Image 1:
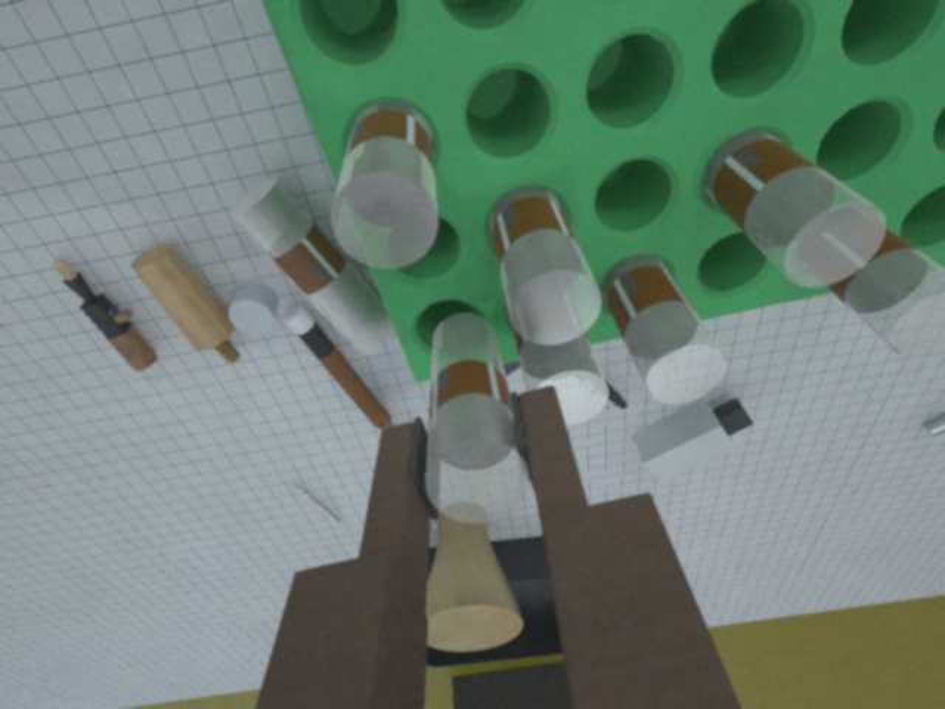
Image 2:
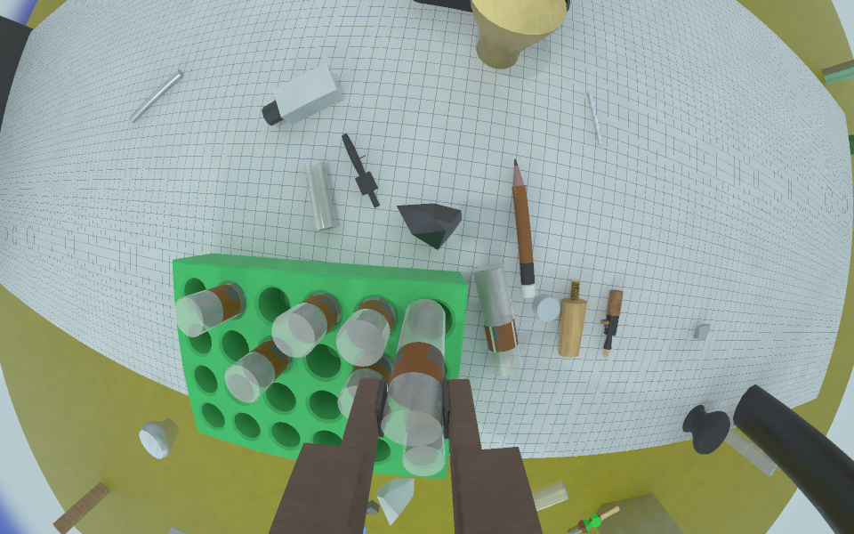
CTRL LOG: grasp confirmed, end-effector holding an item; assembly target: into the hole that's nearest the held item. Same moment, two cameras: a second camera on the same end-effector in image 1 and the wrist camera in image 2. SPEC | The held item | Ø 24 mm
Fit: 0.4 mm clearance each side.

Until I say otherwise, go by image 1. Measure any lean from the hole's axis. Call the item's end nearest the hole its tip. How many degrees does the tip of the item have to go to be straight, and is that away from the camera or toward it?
17°, toward the camera

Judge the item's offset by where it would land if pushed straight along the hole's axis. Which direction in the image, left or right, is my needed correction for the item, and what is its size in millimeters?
Left, 5.2 mm

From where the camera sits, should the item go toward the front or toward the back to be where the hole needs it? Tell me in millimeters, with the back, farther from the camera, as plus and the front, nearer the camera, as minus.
-3.8 mm

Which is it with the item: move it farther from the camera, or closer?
Move it closer to the camera, 3.8 mm.
